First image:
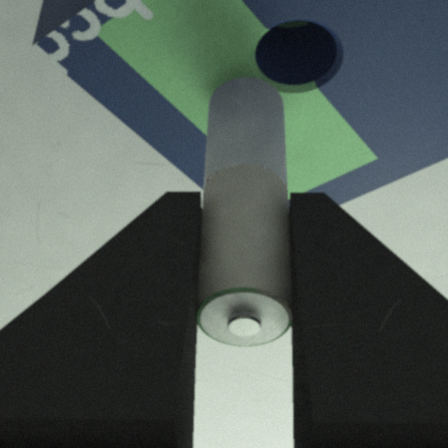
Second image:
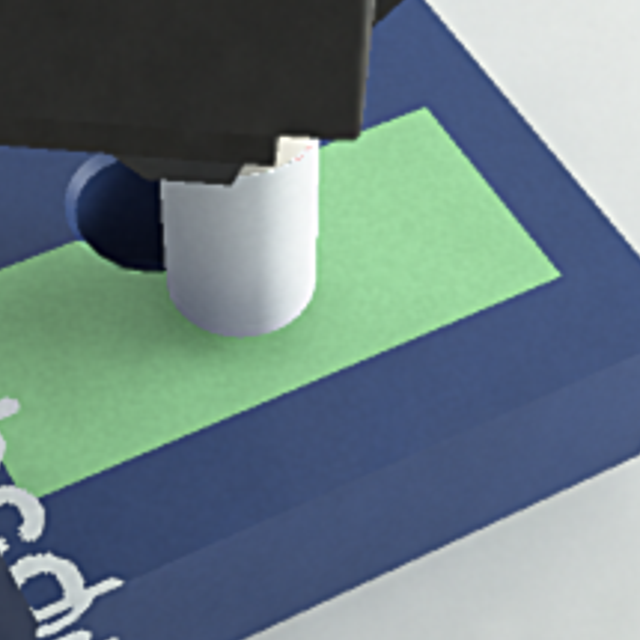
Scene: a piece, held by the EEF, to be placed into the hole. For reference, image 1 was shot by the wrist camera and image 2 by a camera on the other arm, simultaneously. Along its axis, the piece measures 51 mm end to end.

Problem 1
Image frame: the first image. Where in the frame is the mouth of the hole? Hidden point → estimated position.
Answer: (296, 58)
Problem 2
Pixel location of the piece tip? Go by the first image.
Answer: (246, 107)
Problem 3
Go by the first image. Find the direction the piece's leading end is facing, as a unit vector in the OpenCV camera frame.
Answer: [0.02, -0.74, 0.67]
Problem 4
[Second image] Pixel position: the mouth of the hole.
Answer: (149, 206)
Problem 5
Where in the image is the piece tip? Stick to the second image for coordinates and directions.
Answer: (240, 279)
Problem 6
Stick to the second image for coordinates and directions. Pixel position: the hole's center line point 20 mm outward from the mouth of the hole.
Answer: (162, 71)
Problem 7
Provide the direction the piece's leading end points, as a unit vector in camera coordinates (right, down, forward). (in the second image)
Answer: [0.06, 0.62, 0.78]
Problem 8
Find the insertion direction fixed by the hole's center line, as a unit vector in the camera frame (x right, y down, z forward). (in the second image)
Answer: [-0.05, 0.63, 0.78]
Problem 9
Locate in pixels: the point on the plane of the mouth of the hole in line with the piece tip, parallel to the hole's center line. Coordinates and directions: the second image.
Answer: (238, 292)
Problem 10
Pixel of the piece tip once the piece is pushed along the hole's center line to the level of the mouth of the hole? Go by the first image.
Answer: (246, 99)
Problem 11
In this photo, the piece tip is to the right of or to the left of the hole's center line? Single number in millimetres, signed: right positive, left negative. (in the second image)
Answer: +9.7
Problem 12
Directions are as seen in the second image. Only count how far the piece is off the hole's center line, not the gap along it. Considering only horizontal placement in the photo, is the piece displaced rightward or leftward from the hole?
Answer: It's displaced rightward.
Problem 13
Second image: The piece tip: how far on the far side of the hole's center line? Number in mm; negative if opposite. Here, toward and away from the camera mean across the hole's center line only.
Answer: -9.3
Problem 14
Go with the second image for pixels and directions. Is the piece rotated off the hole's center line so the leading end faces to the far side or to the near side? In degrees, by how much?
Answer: far side, 1°
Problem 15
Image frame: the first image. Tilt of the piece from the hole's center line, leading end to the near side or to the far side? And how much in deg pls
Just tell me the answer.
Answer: far side, 6°
